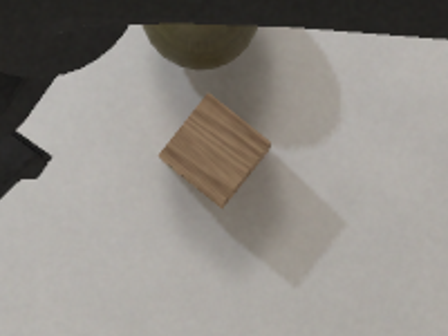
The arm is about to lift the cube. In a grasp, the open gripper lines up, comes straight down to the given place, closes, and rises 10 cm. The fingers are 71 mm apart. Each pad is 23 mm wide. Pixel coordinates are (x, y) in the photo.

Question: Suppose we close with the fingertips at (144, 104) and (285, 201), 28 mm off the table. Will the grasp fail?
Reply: No.
